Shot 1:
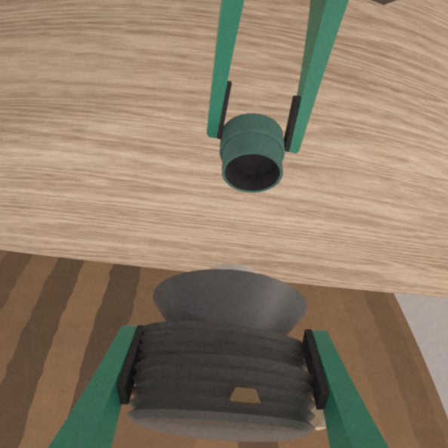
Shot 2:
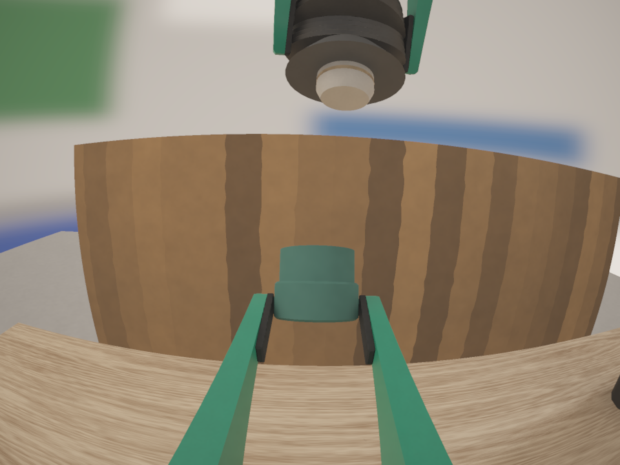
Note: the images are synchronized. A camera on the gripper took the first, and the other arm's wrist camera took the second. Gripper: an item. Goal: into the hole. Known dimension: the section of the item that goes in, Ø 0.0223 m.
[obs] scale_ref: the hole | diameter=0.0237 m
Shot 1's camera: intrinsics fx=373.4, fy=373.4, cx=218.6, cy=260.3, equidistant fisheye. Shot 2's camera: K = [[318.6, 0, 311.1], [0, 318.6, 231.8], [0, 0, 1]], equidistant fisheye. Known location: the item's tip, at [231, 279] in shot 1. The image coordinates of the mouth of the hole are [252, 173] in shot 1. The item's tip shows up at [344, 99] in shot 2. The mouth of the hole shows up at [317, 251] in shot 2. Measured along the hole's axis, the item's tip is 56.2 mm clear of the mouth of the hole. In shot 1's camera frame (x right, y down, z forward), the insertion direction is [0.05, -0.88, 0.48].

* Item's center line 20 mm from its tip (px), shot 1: [227, 337]
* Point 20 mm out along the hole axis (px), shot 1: [252, 210]
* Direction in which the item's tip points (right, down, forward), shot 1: [0.08, -0.84, 0.54]
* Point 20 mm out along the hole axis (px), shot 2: [318, 196]
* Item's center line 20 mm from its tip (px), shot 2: [345, 59]
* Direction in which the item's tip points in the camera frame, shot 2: [-0.06, 0.99, -0.13]
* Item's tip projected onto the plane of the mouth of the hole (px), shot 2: [346, 246]
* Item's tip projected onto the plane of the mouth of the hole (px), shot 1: [236, 152]
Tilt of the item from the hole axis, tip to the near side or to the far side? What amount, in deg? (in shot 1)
4 deg to the far side
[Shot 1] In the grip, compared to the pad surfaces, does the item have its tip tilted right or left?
Right
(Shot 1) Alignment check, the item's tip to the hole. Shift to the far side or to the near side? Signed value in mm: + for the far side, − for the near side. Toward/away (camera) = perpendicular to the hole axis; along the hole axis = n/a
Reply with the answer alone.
12
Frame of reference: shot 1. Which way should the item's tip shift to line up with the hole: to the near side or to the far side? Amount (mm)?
12 mm to the far side
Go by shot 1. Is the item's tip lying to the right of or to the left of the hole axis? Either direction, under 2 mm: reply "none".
Left
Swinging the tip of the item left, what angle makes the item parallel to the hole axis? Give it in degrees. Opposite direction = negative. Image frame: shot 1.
1
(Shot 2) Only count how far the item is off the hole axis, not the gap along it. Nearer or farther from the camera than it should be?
nearer
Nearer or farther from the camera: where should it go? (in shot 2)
farther
